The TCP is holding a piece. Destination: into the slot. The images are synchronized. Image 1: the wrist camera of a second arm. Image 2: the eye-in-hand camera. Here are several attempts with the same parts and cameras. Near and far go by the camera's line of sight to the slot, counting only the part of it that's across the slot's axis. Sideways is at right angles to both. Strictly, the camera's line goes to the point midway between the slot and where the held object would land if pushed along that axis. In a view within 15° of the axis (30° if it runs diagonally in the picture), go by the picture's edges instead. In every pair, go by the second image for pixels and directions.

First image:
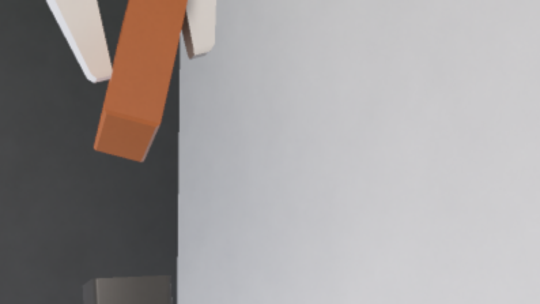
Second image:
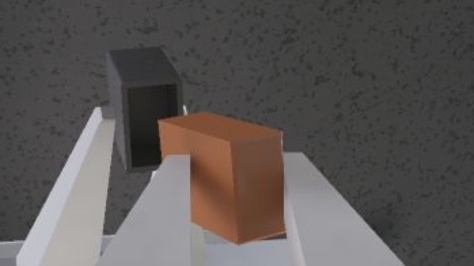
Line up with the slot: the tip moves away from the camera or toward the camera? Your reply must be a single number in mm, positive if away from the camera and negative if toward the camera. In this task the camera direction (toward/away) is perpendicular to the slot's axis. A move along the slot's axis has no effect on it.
1

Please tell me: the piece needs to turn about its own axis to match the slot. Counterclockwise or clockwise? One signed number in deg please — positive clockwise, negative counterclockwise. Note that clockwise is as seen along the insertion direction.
0

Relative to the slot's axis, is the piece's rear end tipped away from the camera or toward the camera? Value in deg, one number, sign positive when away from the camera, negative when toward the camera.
-2

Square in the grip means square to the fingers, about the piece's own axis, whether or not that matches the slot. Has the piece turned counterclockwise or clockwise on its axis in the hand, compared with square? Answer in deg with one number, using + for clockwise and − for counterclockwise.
-4

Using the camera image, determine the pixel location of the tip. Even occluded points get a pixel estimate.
(184, 160)

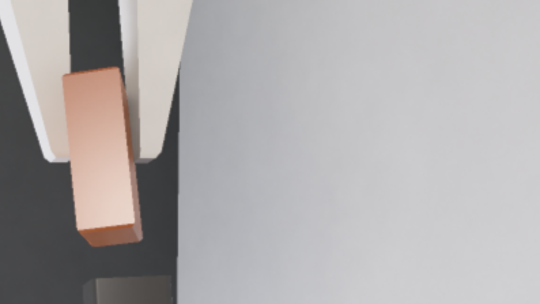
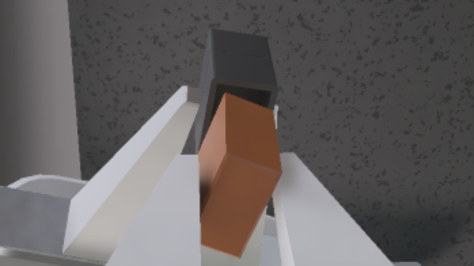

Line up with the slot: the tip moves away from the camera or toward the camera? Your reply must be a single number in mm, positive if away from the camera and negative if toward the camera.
2

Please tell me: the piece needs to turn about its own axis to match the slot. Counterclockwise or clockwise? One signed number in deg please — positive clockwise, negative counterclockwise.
-13

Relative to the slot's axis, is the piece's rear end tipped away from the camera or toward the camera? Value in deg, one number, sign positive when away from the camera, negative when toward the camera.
-4

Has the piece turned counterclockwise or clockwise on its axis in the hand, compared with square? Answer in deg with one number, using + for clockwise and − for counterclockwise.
23

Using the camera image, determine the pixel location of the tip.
(231, 139)

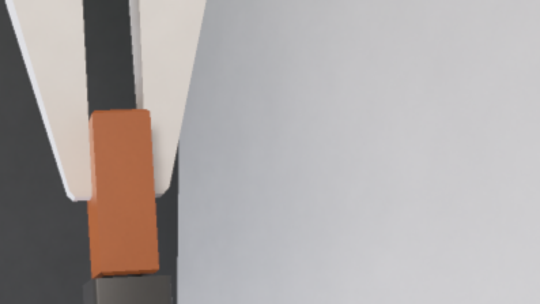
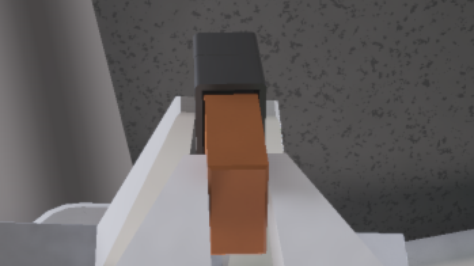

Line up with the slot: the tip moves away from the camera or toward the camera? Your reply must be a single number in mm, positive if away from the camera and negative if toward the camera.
0

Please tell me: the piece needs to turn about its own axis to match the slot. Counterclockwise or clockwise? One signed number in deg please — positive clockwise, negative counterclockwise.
0

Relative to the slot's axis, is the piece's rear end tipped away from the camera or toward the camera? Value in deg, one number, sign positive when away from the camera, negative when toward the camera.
0

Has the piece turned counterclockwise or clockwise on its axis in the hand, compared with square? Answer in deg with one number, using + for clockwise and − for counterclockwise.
0

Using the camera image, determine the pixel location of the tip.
(230, 134)
